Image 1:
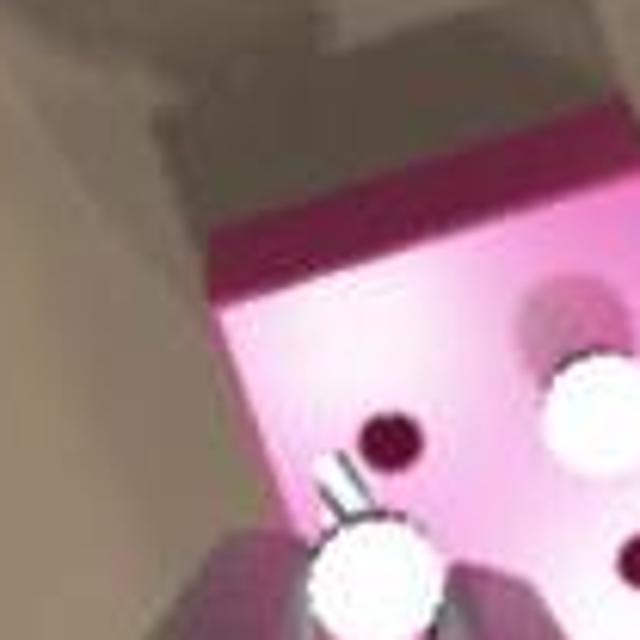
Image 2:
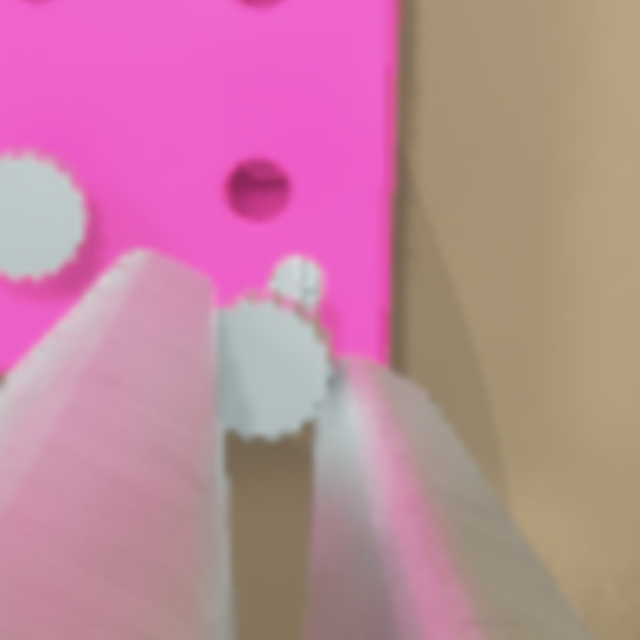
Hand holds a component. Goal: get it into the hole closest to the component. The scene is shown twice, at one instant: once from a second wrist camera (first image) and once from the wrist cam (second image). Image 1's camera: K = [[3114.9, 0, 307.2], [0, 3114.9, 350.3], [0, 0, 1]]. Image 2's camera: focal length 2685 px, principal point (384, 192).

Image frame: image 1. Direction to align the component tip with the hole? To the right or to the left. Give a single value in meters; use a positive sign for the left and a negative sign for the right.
-0.003
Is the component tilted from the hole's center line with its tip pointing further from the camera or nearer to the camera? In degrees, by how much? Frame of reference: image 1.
nearer, 1°
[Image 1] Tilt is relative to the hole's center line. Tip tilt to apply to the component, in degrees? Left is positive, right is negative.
-5°
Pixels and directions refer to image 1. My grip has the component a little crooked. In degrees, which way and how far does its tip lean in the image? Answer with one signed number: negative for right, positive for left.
5°
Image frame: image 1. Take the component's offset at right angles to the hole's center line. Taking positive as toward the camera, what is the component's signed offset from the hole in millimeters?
+2 mm
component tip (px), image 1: (339, 473)
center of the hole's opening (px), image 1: (390, 442)
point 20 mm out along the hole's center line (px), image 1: (412, 574)
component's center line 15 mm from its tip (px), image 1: (376, 577)
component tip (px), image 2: (298, 282)
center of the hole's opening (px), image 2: (258, 193)
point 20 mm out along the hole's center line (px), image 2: (232, 302)
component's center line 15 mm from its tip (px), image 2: (260, 365)
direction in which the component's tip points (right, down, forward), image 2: [0.10, -0.24, 0.97]
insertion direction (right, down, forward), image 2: [0.02, -0.28, 0.96]
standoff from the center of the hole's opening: 0.009 m
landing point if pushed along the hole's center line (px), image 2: (306, 235)
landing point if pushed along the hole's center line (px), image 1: (333, 420)
